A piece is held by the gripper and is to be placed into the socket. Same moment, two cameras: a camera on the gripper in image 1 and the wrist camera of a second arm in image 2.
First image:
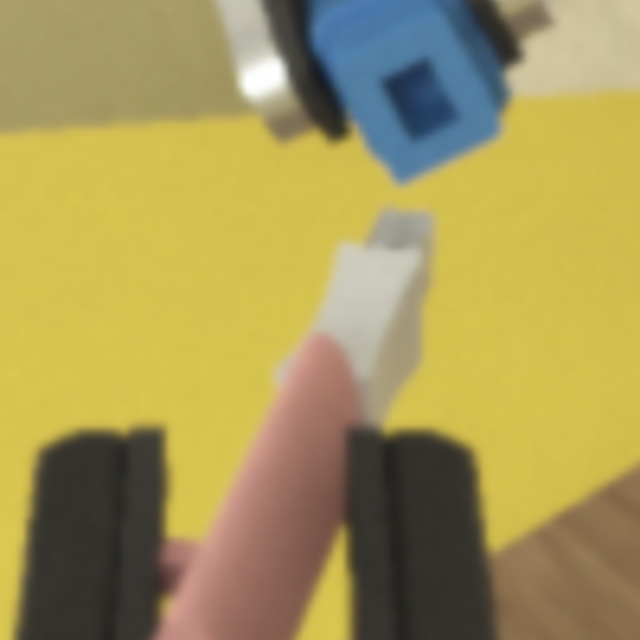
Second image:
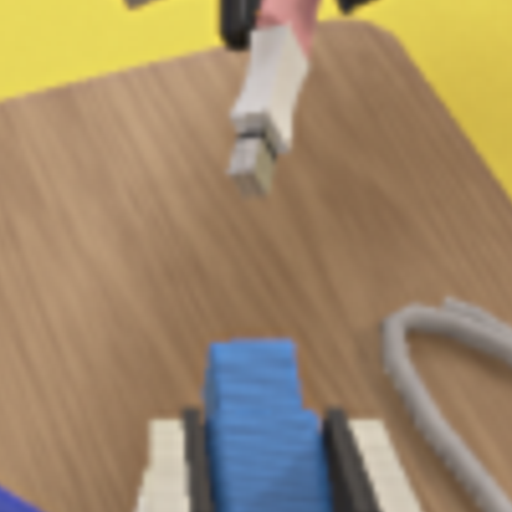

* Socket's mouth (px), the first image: (420, 100)
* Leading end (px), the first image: (408, 243)
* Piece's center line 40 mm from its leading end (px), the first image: (248, 599)
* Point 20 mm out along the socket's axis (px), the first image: (439, 180)
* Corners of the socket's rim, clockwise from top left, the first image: (378, 81), (427, 55), (461, 119), (412, 144)
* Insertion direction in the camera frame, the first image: [0.00, -0.35, 0.94]
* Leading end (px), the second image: (247, 184)
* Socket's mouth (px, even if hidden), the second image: (246, 368)
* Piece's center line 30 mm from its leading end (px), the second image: (288, 17)
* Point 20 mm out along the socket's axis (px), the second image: (228, 226)
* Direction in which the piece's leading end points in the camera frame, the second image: [-0.22, 0.76, -0.61]
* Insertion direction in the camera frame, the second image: [0.07, 0.79, -0.61]
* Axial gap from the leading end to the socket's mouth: 26.9 mm
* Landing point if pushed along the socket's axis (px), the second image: (273, 370)
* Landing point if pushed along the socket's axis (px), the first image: (386, 126)
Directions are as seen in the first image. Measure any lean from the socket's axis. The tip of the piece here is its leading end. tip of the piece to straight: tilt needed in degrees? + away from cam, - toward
+5°
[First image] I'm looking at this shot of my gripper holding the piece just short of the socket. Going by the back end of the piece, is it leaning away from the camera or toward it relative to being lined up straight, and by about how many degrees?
Away from the camera, 5°
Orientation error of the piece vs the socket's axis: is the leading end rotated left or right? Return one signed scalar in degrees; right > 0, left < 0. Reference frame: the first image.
+16
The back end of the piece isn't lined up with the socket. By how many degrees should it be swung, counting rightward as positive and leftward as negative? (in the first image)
+16°
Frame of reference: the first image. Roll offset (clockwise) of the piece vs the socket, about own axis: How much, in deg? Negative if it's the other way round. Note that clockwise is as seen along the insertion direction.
+28
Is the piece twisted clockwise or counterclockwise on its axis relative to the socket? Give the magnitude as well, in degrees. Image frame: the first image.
Clockwise, 28°
